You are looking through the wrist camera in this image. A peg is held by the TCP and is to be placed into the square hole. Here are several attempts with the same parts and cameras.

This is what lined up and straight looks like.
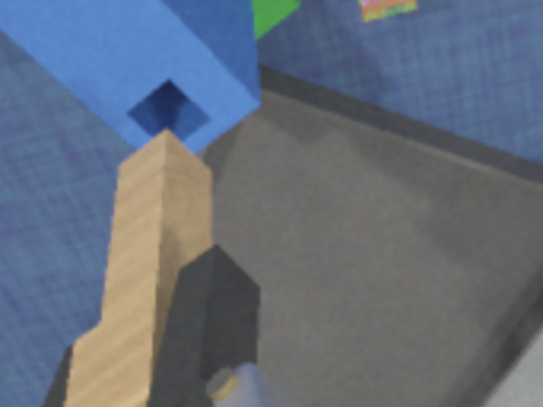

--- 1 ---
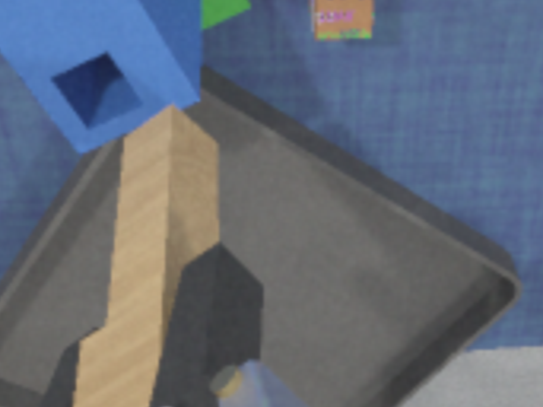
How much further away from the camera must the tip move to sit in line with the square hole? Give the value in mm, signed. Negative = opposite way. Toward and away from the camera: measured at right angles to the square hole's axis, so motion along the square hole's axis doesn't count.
-2.5
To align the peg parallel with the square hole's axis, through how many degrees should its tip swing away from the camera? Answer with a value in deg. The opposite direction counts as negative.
7
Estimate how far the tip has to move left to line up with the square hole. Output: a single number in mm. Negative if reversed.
17.3
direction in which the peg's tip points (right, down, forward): [-0.10, -0.77, 0.63]

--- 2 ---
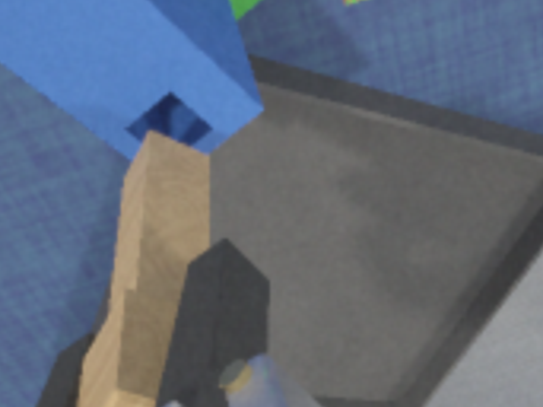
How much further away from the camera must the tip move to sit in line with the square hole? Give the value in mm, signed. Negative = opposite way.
-1.4
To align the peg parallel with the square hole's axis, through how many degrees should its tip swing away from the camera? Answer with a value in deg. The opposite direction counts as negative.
-5
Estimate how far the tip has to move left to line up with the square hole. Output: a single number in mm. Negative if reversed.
-2.2
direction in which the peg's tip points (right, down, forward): [-0.12, -0.69, 0.72]

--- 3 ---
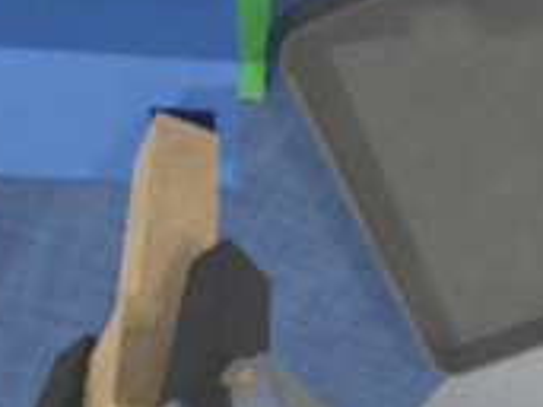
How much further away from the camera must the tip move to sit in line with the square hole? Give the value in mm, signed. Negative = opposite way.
1.4
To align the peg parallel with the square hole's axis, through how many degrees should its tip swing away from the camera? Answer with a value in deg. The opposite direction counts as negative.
5
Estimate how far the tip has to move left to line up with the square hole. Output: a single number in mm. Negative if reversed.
-1.2
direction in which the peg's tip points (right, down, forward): [-0.08, -0.75, 0.66]

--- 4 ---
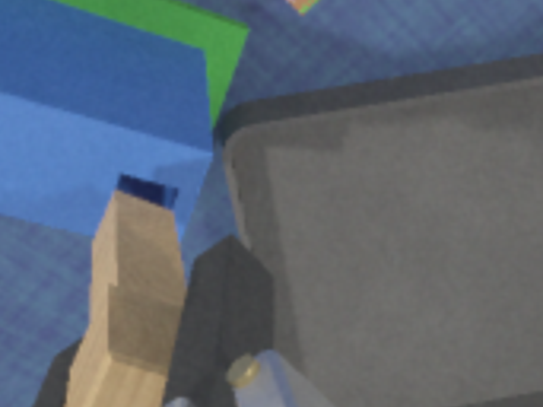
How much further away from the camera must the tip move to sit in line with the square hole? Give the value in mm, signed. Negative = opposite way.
1.7
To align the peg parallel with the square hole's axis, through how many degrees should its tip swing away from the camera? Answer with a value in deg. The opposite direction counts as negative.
-12
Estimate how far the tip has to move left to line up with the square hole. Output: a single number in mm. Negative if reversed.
-2.0
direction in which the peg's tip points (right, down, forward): [-0.24, -0.47, 0.85]
